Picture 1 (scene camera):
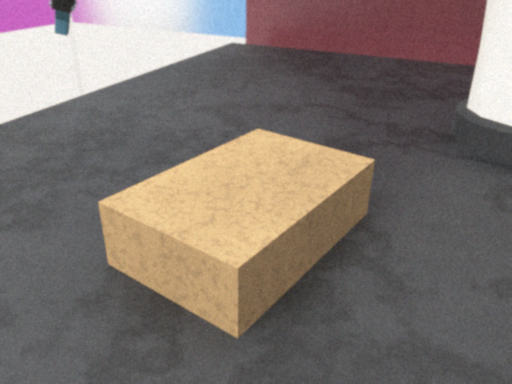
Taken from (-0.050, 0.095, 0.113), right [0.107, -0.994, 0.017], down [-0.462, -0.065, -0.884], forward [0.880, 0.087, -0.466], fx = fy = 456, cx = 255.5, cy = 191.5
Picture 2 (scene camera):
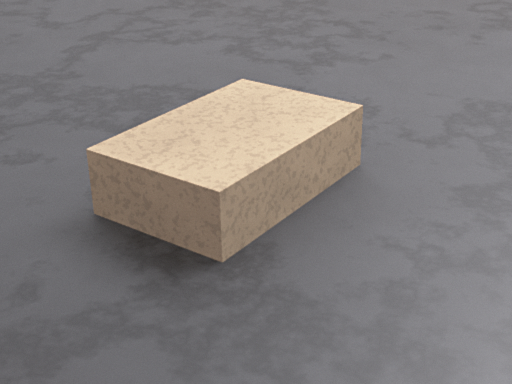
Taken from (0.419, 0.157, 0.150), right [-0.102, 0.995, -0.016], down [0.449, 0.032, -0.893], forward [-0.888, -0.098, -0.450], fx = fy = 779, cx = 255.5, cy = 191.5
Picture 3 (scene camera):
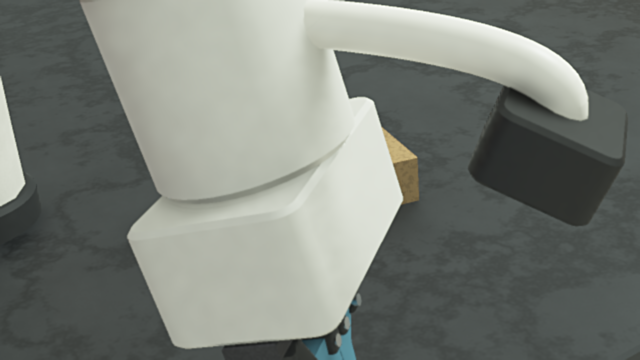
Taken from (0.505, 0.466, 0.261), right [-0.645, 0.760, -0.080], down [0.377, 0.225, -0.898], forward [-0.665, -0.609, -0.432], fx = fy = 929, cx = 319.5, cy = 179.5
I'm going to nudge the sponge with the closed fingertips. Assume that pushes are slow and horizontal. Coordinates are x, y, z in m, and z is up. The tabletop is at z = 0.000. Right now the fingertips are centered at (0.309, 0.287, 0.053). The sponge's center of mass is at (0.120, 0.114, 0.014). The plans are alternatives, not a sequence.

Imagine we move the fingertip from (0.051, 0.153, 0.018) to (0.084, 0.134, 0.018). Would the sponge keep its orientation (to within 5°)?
Yes.

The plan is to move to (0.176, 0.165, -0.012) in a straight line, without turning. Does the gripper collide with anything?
Yes.

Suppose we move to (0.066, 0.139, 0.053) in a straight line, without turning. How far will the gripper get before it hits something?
All the way

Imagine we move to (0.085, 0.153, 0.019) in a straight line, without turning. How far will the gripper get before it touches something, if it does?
About 0.227 m

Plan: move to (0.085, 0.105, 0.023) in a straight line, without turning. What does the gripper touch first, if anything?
The sponge
